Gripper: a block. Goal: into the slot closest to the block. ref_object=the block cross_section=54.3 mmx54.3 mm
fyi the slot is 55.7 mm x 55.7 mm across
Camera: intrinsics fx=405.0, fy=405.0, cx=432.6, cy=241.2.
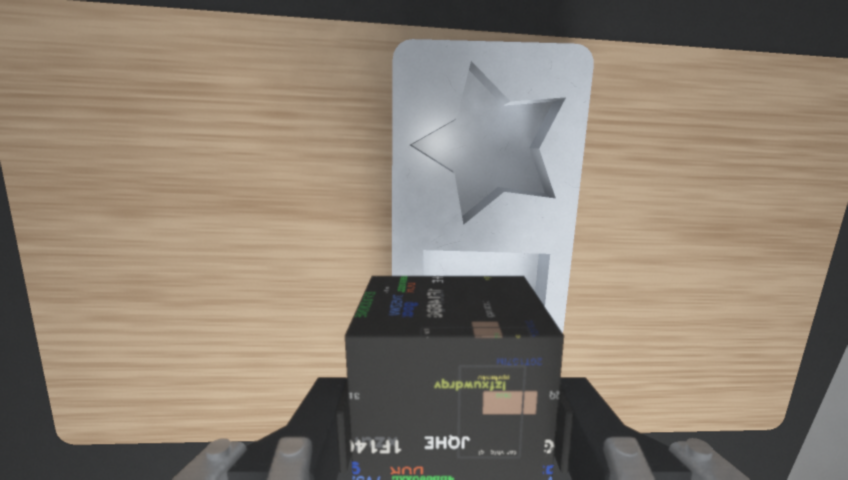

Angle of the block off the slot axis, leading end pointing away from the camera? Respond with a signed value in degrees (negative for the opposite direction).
0
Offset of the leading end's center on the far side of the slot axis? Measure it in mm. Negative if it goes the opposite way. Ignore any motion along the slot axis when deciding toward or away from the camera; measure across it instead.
-4.1
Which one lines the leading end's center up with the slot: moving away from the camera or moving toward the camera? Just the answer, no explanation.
Away
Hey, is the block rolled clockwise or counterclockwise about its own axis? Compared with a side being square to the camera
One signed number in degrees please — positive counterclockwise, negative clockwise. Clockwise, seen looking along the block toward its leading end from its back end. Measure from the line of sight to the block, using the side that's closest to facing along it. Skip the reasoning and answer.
-4
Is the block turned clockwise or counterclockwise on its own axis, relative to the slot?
Counterclockwise
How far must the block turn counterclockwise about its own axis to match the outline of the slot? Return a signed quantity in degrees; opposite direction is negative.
-2
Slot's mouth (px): (482, 311)
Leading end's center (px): (447, 344)
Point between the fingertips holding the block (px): (451, 405)
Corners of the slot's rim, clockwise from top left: (422, 250), (550, 253), (538, 368), (420, 364)
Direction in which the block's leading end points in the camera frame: [0.00, -0.24, 0.97]
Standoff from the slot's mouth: 33.4 mm
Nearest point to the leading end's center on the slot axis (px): (492, 347)
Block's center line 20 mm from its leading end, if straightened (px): (448, 374)
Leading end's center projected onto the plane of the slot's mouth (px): (445, 308)
